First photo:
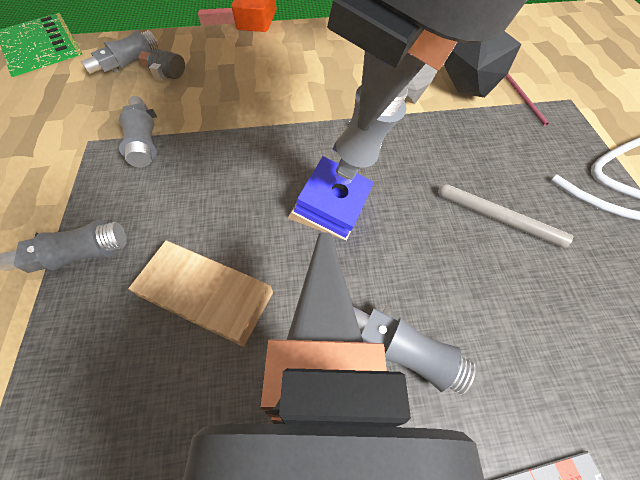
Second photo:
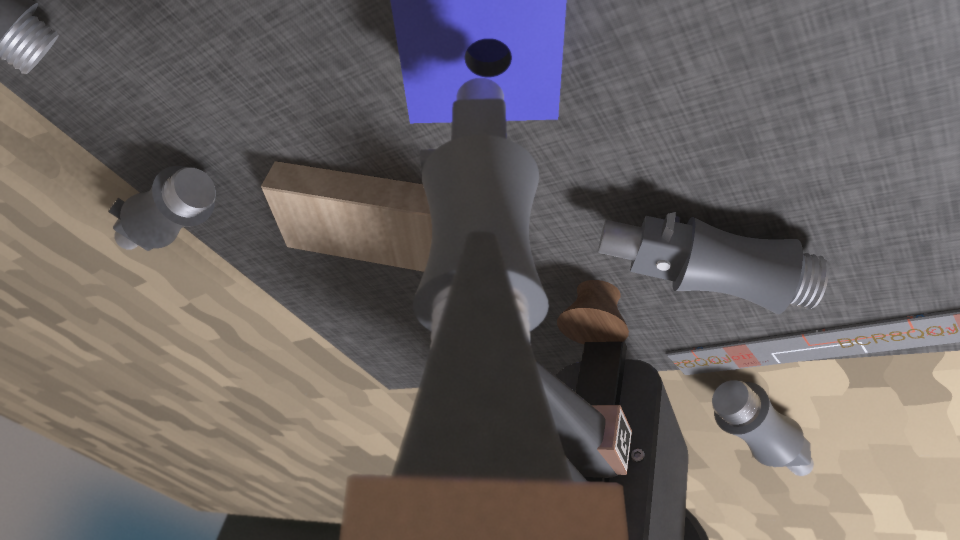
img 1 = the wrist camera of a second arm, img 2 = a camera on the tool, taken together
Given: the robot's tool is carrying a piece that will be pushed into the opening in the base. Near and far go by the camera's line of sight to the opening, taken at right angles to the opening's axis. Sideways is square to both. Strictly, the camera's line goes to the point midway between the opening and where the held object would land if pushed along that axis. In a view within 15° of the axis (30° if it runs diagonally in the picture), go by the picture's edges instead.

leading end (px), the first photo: (343, 177)
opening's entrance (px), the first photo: (340, 190)
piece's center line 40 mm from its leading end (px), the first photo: (365, 132)
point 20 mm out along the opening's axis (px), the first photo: (348, 173)
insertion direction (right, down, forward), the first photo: [-0.21, 0.39, 0.90]
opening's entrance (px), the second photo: (488, 58)
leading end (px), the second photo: (480, 96)
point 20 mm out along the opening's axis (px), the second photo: (488, 113)
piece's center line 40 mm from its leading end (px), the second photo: (480, 224)
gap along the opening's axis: 14 mm
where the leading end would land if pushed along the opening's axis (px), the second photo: (480, 58)
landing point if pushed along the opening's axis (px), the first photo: (337, 189)
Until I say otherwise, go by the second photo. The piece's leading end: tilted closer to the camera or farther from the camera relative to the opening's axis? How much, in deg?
farther, 1 degree
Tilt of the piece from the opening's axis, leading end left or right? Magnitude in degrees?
left, 1 degree
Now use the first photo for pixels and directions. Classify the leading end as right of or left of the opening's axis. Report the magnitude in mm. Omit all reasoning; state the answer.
left, 2 mm
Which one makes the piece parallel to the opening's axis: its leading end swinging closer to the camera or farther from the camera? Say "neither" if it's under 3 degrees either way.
neither
